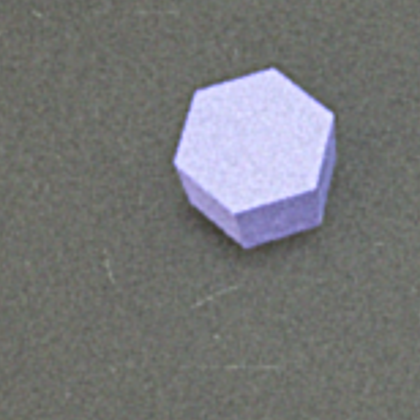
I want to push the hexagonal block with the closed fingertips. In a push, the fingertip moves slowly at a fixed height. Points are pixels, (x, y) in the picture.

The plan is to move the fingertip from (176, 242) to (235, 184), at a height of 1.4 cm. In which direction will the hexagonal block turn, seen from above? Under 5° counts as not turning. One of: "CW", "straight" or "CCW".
straight
